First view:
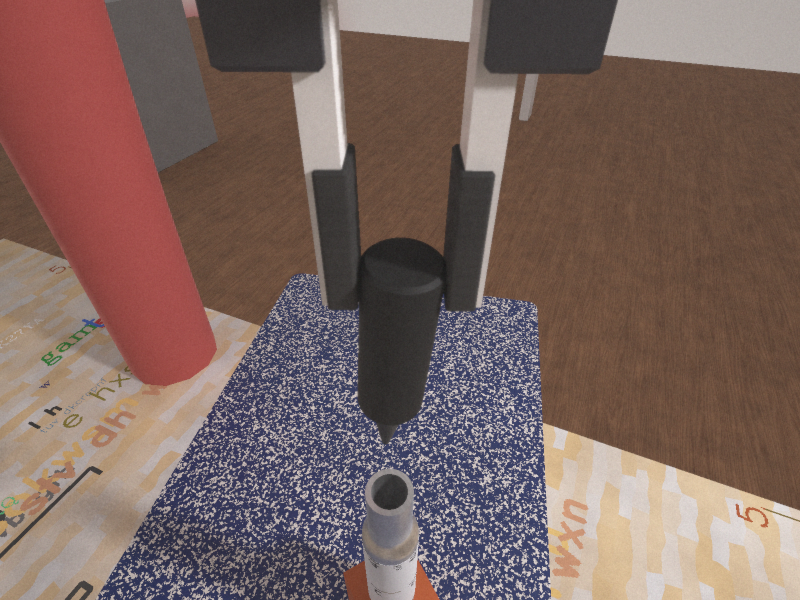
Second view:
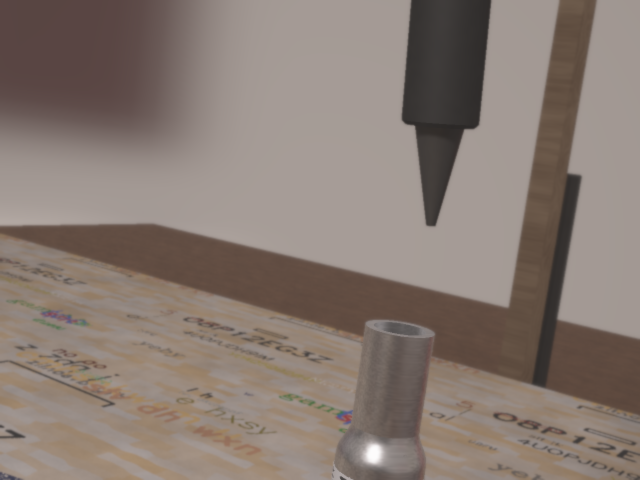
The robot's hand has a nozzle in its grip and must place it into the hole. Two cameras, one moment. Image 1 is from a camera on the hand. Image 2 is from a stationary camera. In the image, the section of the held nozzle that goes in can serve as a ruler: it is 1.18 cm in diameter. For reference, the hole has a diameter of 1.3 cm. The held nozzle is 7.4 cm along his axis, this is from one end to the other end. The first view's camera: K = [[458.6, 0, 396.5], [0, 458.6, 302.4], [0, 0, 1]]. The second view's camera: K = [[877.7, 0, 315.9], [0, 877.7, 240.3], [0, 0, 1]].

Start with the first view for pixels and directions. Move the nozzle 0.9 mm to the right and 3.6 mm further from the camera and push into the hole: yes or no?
No. That move goes the wrong way. Swing the nozzle's rear end 4° to the left and 3° further from the camera, pivoting on its bottom. Shift the nozzle 0.9 mm to the right and 3.6 mm nearer to the camera. Then slide it straight in.
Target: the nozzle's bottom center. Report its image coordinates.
(385, 441)
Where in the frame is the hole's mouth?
(389, 491)
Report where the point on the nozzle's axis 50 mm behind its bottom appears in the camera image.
(396, 336)
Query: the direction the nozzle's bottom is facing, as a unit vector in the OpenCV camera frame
[-0.07, 0.71, 0.70]
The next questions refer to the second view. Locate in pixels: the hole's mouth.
(400, 328)
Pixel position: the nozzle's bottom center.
(430, 225)
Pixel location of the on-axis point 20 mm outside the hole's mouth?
(412, 247)
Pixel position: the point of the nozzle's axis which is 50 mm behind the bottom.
(449, 11)
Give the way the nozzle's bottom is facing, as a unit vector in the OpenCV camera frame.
[-0.06, 0.98, 0.18]
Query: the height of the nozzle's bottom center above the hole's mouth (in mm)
25.9 mm
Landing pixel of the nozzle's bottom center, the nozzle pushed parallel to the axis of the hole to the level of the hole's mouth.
(414, 330)
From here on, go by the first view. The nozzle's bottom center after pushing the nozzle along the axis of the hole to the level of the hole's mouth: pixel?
(386, 481)
